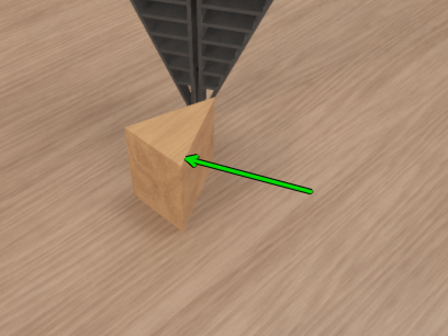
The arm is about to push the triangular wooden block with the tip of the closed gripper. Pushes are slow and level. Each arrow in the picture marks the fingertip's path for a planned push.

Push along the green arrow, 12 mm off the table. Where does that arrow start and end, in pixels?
From (310, 191) to (187, 158)

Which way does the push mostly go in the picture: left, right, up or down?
left

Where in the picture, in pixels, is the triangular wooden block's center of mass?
(175, 164)

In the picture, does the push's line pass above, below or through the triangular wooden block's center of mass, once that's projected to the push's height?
Above it

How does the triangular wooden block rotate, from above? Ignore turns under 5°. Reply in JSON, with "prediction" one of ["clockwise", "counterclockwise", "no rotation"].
{"prediction": "counterclockwise"}
